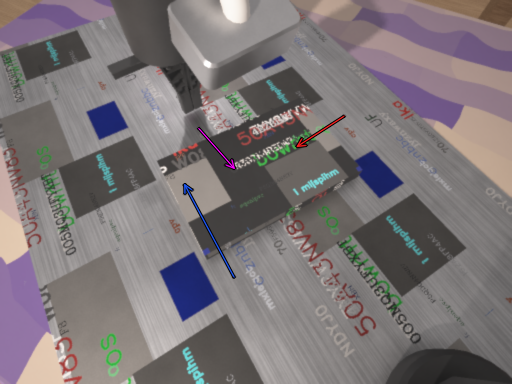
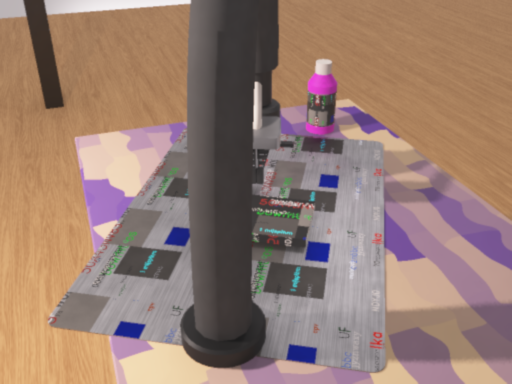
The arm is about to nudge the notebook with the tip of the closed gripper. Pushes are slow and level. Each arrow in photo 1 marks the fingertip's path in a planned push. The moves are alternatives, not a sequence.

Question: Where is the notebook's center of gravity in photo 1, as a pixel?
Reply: (258, 169)

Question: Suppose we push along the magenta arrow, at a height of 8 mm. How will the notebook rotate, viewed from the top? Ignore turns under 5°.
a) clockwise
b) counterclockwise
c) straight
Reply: b

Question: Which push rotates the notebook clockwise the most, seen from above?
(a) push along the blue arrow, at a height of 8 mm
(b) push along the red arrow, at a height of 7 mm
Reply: (a)
